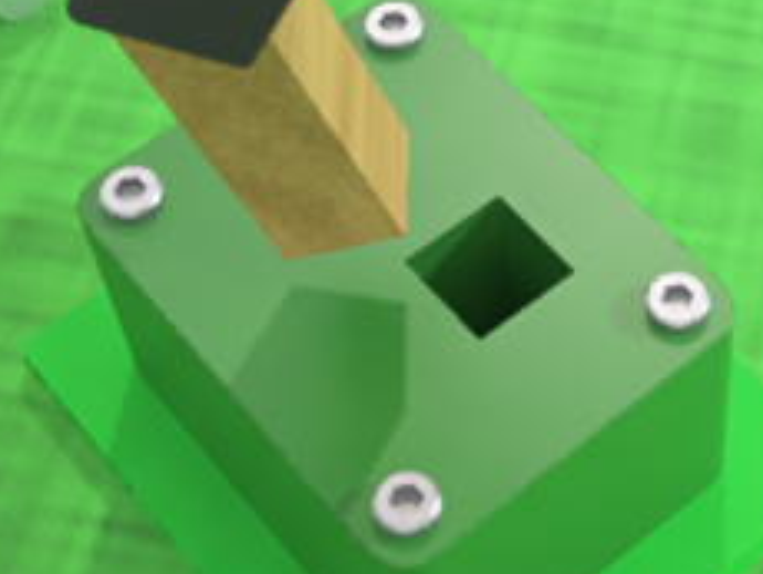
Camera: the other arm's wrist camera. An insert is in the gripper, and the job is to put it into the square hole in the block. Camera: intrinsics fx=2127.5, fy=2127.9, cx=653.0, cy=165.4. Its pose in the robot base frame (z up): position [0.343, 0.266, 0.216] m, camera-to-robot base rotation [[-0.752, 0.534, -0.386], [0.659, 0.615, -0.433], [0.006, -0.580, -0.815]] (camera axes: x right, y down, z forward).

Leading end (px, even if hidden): (350, 200)
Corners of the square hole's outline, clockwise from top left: (402, 261), (498, 194), (576, 271), (479, 341)
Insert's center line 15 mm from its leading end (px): (286, 109)
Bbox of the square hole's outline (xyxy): [402, 194, 576, 341]
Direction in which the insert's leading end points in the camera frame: [0.28, 0.56, 0.78]
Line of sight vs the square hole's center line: 33°
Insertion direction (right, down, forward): [-0.01, 0.58, 0.81]
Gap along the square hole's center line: 11.4 mm
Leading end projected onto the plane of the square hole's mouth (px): (363, 265)
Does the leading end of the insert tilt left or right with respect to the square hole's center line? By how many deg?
Right, 16°
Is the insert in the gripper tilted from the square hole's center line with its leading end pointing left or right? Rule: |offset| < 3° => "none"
Right
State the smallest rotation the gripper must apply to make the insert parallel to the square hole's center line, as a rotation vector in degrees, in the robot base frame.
[-11, -12, 0]
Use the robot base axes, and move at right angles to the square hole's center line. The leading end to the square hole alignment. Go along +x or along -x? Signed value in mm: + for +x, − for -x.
-9.5
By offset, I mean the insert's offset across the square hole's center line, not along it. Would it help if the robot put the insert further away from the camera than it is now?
No
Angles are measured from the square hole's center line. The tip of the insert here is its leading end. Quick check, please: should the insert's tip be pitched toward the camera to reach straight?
No
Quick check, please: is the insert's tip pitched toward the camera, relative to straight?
Yes
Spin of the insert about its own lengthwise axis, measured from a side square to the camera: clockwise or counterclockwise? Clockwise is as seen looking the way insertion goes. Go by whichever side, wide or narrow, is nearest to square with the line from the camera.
Clockwise
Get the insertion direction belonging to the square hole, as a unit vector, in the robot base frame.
[0.00, 0.00, -1.00]
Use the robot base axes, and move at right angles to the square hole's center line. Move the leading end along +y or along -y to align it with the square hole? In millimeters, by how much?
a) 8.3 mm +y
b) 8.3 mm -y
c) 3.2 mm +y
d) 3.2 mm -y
a
